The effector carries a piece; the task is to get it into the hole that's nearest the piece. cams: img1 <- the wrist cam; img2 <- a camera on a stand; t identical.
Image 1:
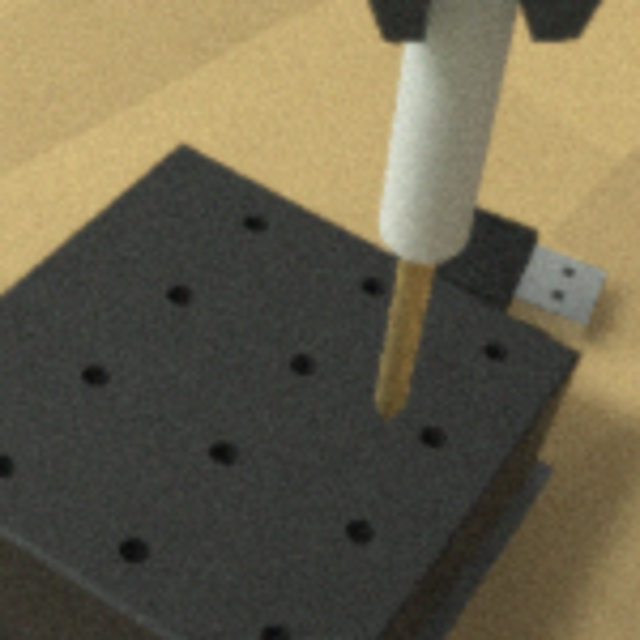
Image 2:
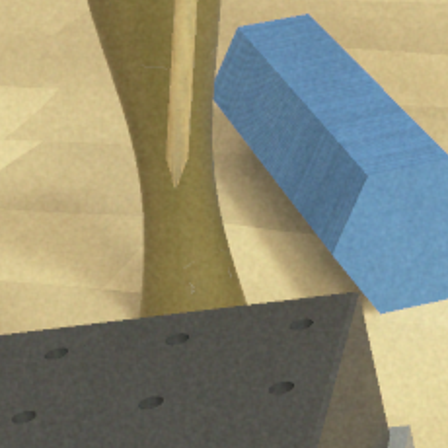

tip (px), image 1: (386, 420)
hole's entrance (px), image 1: (360, 531)
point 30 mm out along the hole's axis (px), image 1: (426, 348)
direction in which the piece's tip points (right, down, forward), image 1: [0.01, 0.65, 0.76]
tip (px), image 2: (175, 186)
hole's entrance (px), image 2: (177, 339)
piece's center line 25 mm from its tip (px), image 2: (184, 18)
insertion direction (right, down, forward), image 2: [0.20, 0.92, 0.33]
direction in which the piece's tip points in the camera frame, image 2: [-0.07, 0.93, 0.37]
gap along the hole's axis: 2.34 cm
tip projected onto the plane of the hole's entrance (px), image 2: (211, 335)
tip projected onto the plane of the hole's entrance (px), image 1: (337, 559)
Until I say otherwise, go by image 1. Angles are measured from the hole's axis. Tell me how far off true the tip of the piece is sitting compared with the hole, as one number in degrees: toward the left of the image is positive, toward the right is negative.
-4°
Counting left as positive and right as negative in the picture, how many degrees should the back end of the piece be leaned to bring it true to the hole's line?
-4°
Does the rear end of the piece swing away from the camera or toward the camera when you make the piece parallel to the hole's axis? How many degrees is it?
away, 16°
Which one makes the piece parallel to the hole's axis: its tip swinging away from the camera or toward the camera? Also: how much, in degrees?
toward, 16°
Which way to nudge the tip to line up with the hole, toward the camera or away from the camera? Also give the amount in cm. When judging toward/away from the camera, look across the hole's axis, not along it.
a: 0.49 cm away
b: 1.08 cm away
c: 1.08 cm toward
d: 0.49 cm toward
a
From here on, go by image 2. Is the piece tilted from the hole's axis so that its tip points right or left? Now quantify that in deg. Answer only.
left, 15°
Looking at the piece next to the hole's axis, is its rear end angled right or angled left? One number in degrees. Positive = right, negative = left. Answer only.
15
